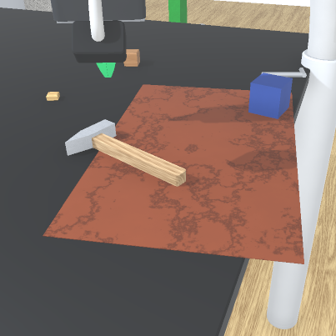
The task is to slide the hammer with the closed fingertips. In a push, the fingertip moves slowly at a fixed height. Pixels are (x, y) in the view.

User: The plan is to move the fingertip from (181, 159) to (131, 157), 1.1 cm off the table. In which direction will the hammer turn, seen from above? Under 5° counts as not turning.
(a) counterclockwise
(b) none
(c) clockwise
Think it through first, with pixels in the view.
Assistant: In the view, it goes mostly left.
The center of mass is at (98, 138).
The push's line passes below the center of mass.
Pushing left, below the center of mass, turns it clockwise.
Answer: c
